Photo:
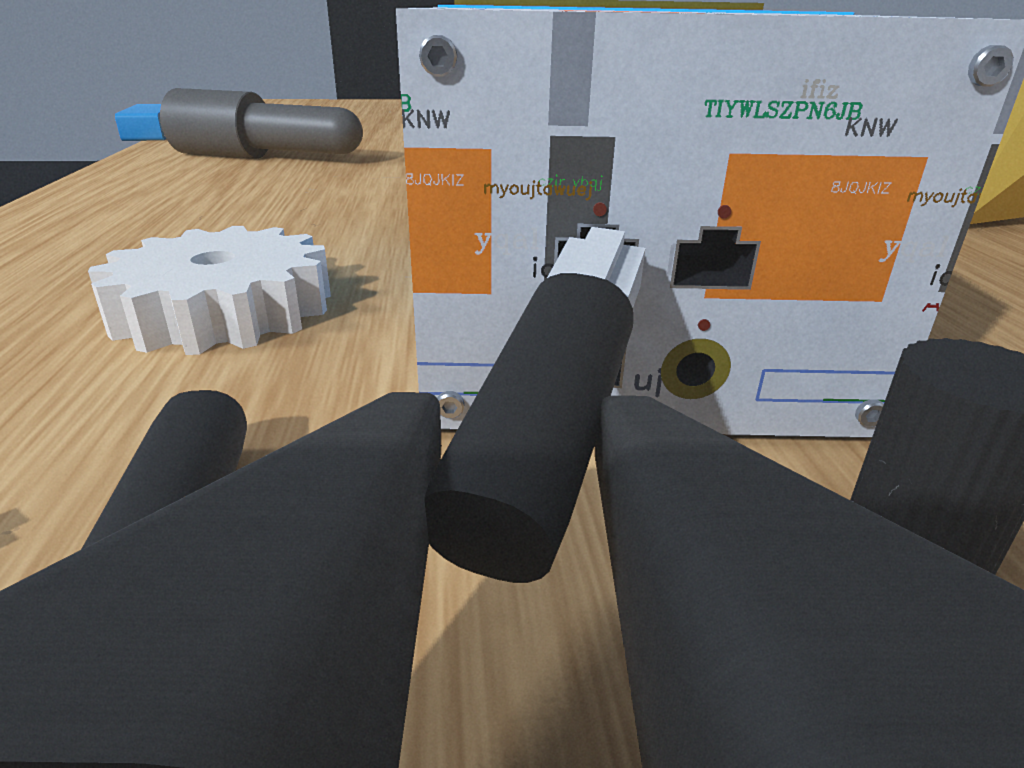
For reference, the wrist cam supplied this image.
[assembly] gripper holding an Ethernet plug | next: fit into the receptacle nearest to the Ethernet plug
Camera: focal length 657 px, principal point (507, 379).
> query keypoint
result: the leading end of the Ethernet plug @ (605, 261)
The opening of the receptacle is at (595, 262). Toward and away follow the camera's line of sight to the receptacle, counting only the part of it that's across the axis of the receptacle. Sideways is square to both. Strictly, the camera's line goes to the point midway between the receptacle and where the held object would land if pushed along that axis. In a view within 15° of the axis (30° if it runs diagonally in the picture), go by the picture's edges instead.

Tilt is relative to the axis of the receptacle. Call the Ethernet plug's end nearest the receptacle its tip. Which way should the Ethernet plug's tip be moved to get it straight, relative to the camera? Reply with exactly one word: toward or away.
away
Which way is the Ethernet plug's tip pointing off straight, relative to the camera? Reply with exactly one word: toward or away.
toward
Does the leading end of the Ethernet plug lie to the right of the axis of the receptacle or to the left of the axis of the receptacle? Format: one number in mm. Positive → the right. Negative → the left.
1.6
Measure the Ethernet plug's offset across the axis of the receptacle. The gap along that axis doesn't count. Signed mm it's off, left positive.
-1.6 mm
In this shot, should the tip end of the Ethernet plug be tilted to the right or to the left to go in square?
It should be tilted to the left.
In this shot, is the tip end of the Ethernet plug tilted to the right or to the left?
It's tilted to the right.
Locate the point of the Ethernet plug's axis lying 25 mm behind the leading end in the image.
(564, 355)
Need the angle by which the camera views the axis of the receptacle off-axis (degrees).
21
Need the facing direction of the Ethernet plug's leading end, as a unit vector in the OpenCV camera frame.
[0.32, -0.61, 0.73]
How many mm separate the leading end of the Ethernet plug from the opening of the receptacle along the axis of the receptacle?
2.4 mm
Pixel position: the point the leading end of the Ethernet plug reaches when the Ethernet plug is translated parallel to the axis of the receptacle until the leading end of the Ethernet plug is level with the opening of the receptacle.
(603, 256)
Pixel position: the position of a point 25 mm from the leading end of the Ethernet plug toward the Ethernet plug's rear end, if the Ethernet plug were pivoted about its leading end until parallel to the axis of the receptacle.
(629, 330)
